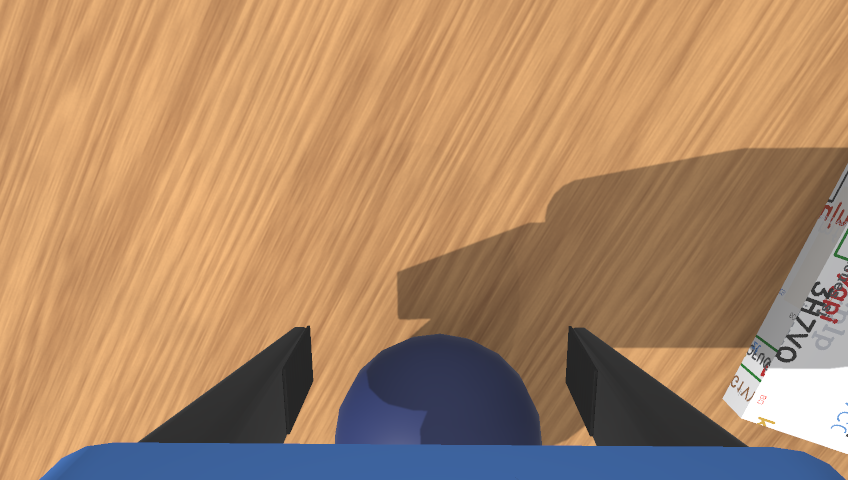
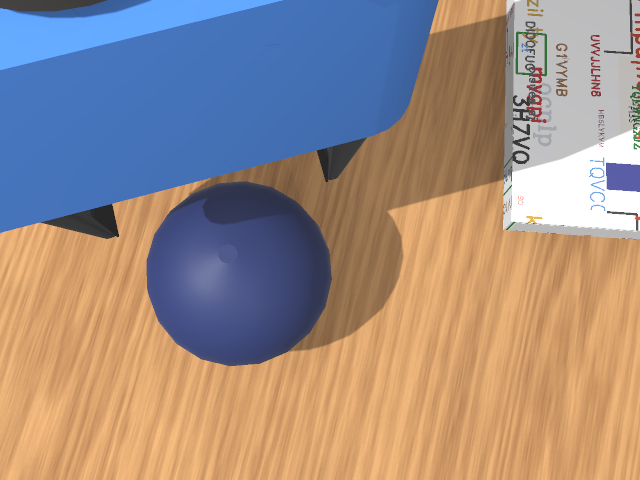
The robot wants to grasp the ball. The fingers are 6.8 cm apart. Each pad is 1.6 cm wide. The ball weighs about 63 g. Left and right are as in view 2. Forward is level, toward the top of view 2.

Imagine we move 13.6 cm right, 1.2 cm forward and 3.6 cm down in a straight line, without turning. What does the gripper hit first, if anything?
The ball
